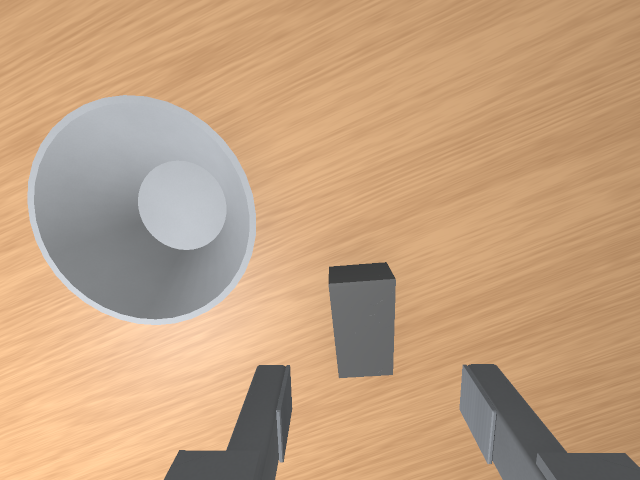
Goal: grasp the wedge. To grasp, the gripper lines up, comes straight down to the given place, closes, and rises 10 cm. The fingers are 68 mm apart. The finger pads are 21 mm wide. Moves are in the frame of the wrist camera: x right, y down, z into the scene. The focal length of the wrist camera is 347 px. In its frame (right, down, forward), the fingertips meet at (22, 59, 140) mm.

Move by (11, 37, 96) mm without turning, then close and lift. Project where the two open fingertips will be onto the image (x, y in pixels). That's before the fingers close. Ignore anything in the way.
(318, 381) and (419, 381)

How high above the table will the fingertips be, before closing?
21 mm

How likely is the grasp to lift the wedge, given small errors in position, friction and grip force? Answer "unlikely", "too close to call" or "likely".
unlikely

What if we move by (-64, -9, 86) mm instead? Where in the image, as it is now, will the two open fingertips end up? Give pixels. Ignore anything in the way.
(204, 317) and (308, 316)

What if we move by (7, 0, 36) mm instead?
(310, 356) and (445, 356)

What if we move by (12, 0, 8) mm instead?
(321, 377) and (481, 377)

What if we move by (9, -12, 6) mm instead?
(314, 352) and (476, 351)

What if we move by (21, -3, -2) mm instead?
(342, 382) and (515, 382)

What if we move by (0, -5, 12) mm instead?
(293, 363) and (449, 363)

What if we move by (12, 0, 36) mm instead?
(320, 357) and (455, 356)
